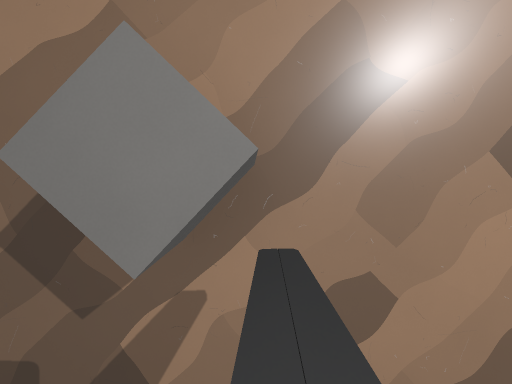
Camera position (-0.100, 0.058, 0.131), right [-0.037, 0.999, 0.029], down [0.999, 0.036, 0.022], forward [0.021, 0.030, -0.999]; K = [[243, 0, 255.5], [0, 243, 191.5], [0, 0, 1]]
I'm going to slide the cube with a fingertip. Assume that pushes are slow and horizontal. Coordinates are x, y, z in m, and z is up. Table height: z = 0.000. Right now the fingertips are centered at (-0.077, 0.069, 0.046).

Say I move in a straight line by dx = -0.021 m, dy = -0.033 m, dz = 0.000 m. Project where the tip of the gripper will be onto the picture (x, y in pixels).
(184, 188)

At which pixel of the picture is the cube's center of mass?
(161, 161)

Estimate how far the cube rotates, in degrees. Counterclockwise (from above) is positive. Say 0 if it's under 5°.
0
